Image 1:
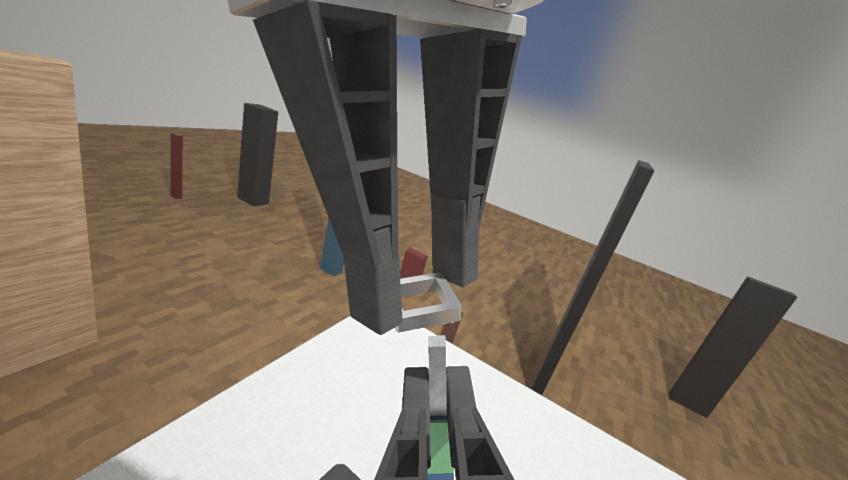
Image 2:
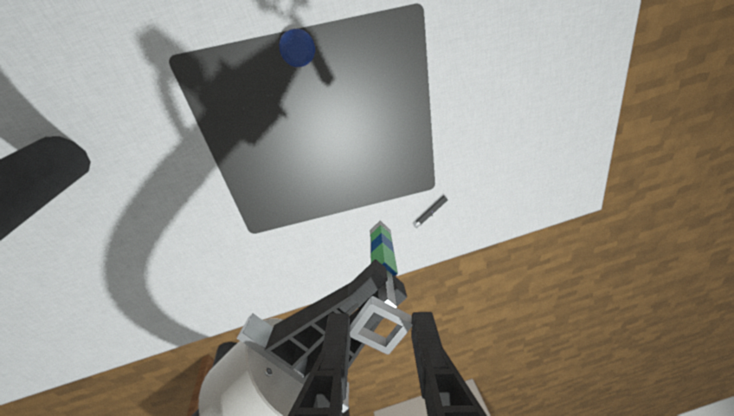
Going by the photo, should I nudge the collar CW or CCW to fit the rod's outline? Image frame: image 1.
Nudge it 14.8° CW.

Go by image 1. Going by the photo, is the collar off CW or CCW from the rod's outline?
It's off 14.8° CCW.

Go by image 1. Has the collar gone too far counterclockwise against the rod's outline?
Yes

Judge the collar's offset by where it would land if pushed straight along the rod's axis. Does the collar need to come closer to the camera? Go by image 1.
No.

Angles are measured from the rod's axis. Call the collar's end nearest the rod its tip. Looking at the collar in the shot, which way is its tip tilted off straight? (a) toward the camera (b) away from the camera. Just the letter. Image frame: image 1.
b

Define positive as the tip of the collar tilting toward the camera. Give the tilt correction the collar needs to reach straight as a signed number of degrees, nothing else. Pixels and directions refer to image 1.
5.7

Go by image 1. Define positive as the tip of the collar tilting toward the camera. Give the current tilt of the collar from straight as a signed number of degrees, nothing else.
-5.7

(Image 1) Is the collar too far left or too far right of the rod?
left

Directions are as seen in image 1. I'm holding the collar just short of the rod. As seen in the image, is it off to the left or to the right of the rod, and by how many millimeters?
To the left, 5 mm

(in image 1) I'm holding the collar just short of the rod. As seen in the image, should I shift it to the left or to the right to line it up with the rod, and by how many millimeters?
To the right, 5 mm

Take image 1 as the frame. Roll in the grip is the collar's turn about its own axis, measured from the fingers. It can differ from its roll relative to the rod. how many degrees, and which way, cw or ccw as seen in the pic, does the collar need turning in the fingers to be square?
30.7° ccw

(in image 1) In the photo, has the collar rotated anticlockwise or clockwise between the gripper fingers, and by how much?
It has rotated 30.7° clockwise between the fingers.

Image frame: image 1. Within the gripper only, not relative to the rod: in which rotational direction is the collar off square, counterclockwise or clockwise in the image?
Clockwise
